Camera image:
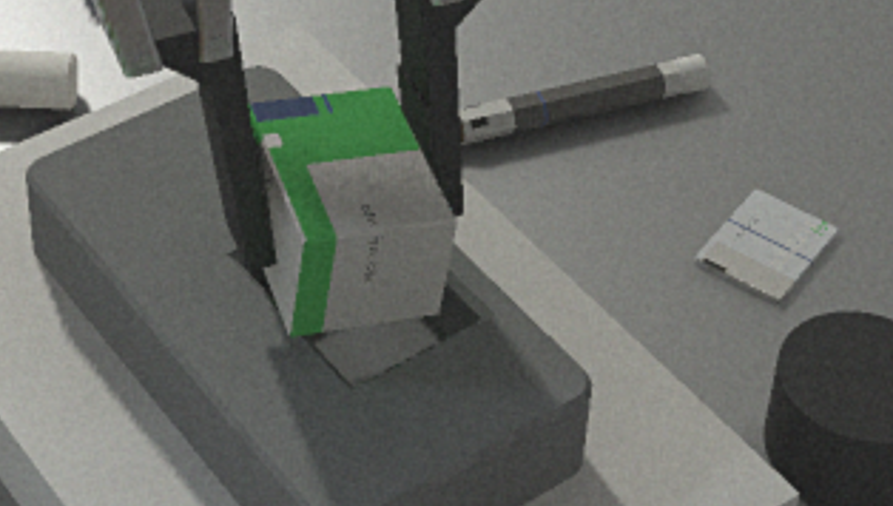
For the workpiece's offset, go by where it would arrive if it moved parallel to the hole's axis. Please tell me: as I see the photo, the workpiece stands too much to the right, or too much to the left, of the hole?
Too much to the left
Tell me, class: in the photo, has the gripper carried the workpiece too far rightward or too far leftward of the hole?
It has carried it too far leftward.
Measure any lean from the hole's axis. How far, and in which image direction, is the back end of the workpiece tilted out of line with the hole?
6° to the right
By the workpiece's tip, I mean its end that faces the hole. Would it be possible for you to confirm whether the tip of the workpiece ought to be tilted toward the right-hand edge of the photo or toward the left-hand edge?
It ought to be tilted toward the right-hand edge.
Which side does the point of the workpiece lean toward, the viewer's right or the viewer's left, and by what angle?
The viewer's left, 6°
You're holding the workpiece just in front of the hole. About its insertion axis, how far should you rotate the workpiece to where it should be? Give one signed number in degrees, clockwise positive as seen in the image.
-17°
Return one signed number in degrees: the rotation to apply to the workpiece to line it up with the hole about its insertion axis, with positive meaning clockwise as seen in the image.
-17
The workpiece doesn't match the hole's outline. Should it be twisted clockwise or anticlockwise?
anticlockwise
